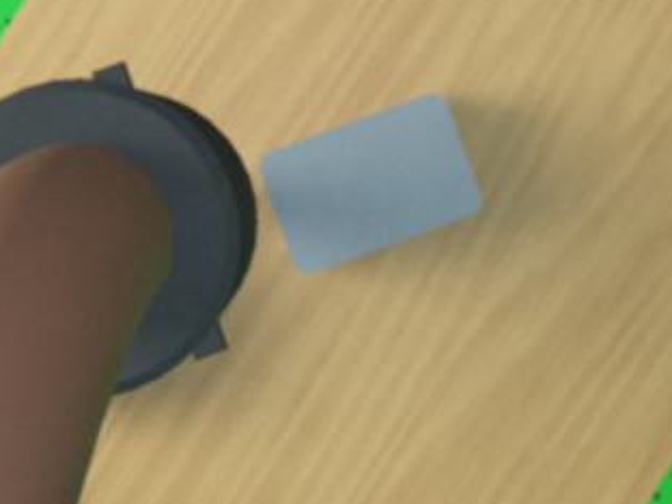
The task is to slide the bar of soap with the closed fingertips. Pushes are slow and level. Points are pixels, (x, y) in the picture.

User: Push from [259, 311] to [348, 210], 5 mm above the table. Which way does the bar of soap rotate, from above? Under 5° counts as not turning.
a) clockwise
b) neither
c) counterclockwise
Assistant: b
